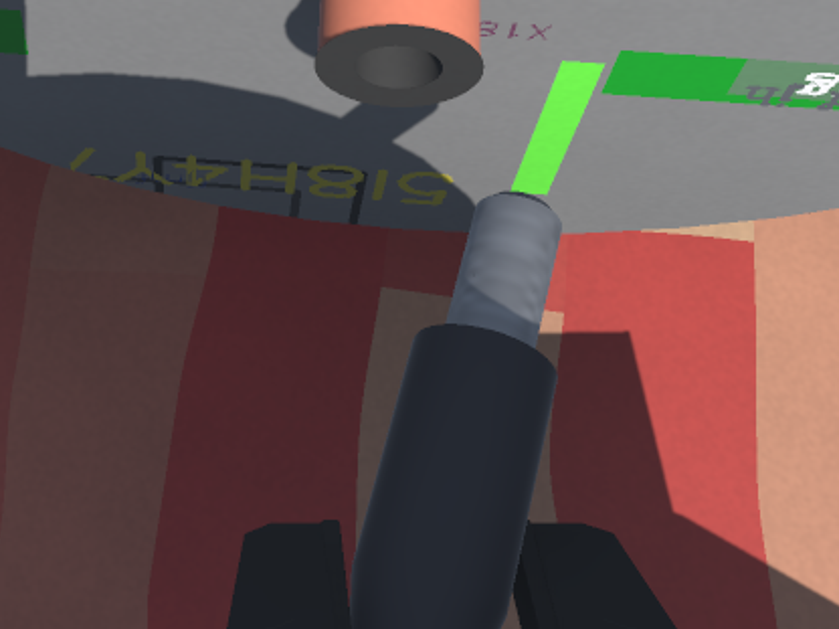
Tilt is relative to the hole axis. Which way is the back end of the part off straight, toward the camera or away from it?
Toward the camera, by 6°.
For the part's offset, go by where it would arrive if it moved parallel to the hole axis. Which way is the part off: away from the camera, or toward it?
toward
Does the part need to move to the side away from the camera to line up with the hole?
Yes
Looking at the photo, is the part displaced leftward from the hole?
No
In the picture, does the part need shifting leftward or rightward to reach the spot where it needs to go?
It needs shifting leftward.
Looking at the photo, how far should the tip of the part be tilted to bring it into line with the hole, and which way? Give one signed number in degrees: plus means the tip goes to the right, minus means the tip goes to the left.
-13°
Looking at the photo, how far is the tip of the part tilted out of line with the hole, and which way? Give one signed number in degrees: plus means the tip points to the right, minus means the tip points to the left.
13°
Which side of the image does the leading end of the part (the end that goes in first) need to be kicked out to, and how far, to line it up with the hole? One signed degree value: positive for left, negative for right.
13°
